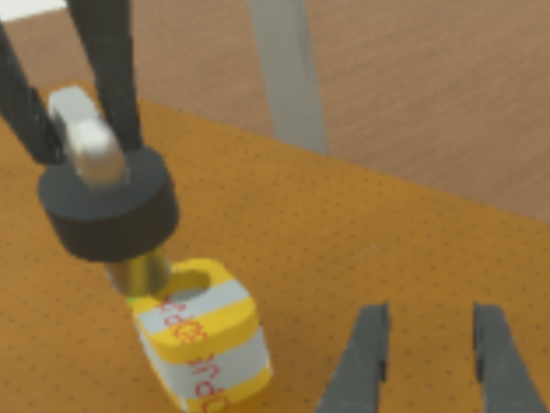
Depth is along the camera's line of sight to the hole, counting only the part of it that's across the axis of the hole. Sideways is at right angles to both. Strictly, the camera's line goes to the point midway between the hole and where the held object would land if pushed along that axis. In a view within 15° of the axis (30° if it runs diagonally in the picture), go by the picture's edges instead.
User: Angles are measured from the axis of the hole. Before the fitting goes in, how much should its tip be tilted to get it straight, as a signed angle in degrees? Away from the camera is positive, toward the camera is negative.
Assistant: -15°
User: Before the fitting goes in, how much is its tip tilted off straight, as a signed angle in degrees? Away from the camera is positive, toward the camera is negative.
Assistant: +15°
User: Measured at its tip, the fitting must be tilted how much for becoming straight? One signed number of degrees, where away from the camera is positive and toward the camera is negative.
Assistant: -15°
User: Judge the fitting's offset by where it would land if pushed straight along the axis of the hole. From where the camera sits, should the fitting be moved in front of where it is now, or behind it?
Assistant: in front
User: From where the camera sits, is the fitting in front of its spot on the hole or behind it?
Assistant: behind
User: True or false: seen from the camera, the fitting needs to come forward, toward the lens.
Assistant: True
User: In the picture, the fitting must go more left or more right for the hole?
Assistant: More right
